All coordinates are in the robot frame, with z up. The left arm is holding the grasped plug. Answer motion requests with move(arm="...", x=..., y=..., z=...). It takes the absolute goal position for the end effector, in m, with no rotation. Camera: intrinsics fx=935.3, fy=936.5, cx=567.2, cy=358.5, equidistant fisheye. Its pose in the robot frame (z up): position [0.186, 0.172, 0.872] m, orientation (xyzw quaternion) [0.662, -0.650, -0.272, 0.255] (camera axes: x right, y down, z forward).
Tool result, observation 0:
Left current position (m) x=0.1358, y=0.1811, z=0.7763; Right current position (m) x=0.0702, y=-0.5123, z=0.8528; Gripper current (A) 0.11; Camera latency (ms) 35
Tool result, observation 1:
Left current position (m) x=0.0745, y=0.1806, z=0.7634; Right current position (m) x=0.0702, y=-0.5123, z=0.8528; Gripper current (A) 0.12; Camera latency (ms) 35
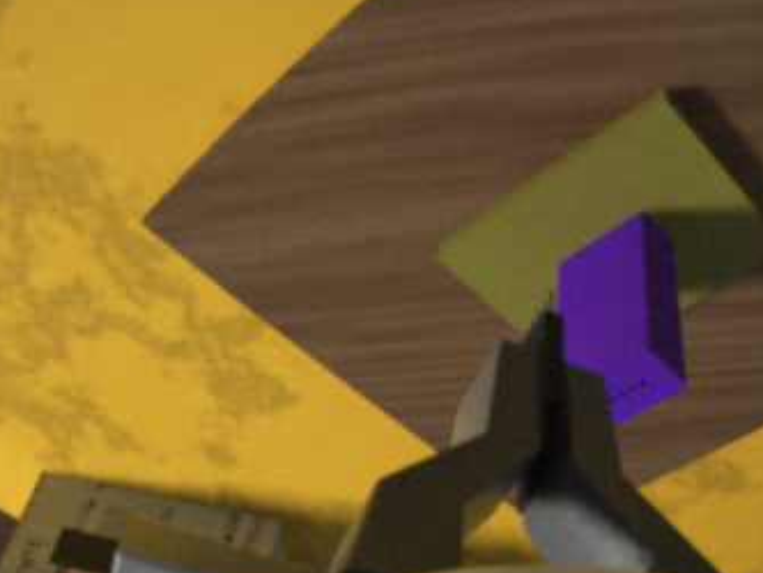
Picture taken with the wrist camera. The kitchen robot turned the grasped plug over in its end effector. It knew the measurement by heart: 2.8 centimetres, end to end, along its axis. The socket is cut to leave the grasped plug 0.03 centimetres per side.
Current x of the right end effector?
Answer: 0.0702
